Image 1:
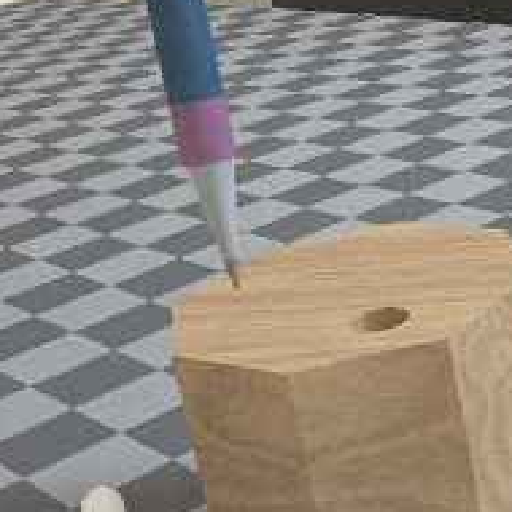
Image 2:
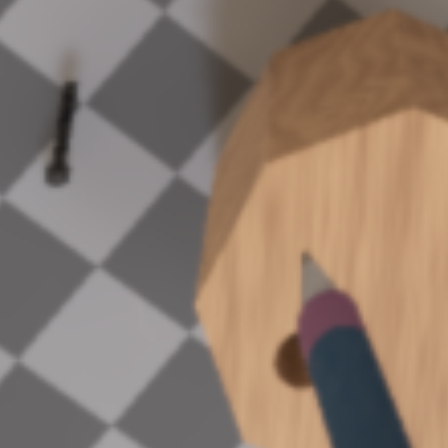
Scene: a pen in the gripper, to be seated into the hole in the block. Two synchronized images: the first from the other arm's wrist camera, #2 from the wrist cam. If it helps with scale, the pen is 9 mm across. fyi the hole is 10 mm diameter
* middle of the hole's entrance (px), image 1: (378, 320)
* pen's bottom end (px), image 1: (237, 287)
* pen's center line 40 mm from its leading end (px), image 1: (185, 46)
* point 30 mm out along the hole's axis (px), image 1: (344, 145)
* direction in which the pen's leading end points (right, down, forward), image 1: [0.18, 0.97, 0.15]
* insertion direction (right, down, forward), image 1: [0.14, 0.94, 0.30]
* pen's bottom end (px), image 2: (305, 253)
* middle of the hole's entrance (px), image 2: (304, 359)
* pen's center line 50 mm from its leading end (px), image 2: (368, 438)
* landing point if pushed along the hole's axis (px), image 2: (305, 227)
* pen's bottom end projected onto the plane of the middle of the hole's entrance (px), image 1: (247, 333)
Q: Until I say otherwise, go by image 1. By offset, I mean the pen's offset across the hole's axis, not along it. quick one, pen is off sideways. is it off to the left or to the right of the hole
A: to the left
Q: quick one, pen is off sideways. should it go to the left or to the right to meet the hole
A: to the right
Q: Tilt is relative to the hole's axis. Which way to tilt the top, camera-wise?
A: Toward the camera.
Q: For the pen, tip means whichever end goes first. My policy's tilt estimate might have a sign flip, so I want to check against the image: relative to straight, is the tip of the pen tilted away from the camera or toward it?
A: The tip is tilted toward the camera.
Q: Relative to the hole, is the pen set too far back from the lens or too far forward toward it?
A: Too far back from the lens, 7.1 mm.
